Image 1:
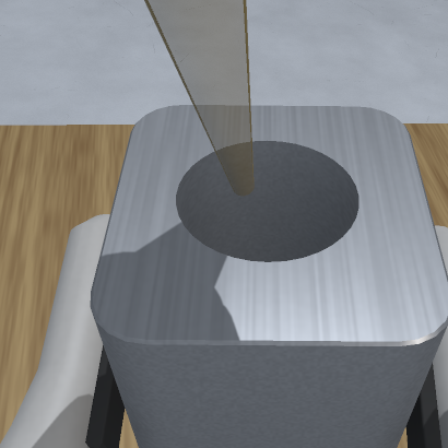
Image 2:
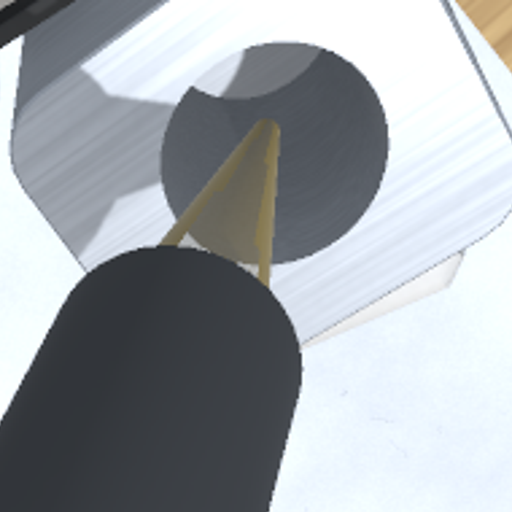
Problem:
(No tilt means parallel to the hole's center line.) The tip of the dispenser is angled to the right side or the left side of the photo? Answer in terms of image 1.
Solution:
It is angled to the right side.
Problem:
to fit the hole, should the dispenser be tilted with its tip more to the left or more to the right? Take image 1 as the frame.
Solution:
left
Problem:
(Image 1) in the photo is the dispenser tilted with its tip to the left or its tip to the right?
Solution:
right
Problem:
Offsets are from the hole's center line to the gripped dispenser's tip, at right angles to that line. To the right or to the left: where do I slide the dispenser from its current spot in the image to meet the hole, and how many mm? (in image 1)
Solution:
To the right, 2.1 mm
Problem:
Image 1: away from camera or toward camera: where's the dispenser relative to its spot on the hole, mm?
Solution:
away from camera, 0.6 mm
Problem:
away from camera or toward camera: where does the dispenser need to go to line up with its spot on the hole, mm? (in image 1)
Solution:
toward camera, 0.6 mm
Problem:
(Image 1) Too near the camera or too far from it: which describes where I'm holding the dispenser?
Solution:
Too far from it.
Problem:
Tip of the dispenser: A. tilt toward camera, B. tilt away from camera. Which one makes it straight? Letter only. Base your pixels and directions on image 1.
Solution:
A
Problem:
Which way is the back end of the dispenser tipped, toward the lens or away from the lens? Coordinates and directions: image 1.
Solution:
Toward the lens
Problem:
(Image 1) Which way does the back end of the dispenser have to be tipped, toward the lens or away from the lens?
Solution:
Away from the lens
